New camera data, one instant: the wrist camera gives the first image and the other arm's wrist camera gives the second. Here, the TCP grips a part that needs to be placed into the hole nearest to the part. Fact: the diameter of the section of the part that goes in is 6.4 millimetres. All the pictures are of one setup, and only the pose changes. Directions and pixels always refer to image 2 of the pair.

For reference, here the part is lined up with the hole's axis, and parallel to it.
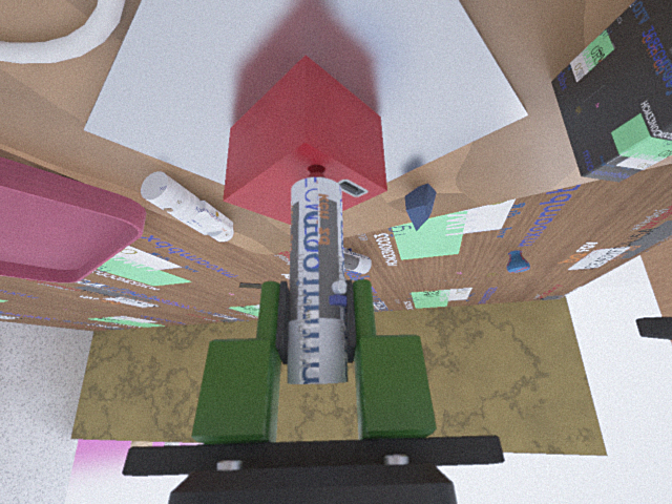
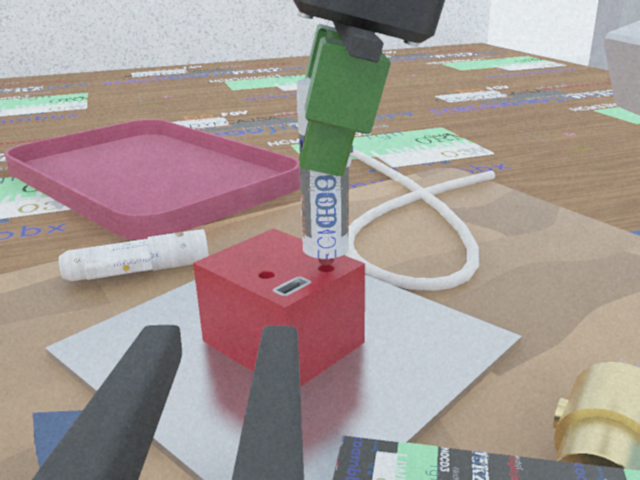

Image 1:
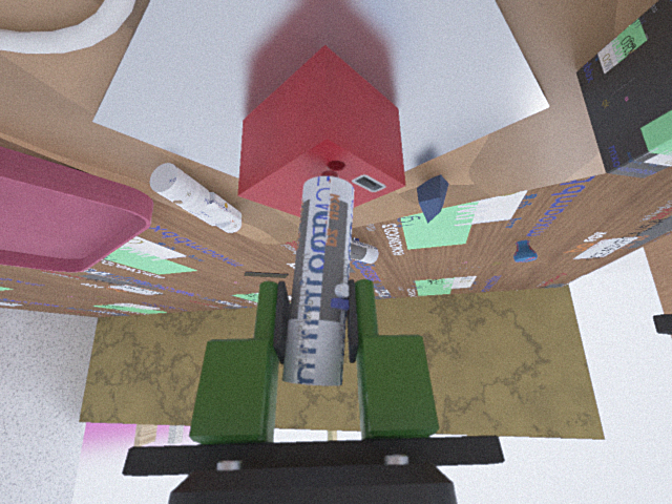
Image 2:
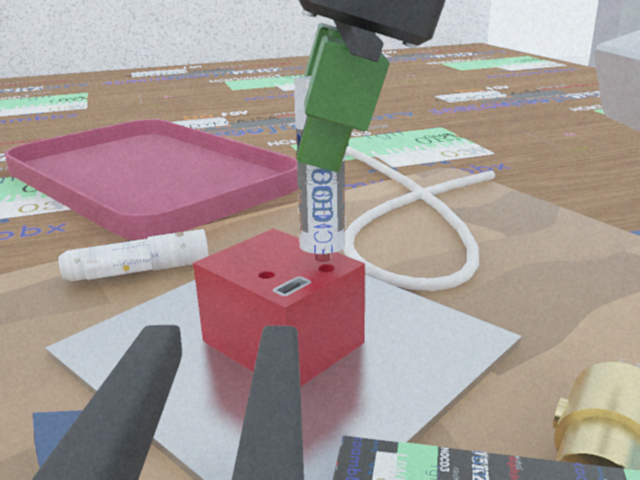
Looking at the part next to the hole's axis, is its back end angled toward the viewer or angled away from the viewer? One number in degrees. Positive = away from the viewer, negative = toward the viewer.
5

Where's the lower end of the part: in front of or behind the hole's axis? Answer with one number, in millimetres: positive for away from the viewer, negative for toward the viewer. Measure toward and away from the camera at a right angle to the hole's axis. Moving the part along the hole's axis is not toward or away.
2

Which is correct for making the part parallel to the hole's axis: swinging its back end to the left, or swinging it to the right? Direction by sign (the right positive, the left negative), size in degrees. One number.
0

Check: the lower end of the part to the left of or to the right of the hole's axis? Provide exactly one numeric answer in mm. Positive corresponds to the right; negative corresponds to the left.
-1
